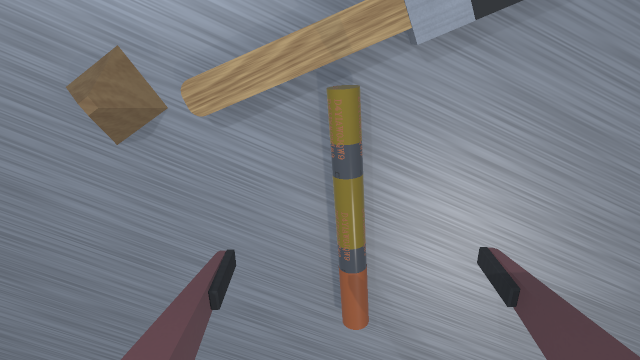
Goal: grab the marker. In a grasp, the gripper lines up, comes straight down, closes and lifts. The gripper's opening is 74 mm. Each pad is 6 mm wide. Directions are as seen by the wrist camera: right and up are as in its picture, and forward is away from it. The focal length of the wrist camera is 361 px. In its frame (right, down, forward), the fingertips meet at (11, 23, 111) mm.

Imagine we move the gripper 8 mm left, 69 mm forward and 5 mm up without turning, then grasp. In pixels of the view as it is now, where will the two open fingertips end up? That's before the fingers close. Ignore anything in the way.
(251, 217) and (399, 215)

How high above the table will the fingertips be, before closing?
23 mm

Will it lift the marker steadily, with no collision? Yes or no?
No
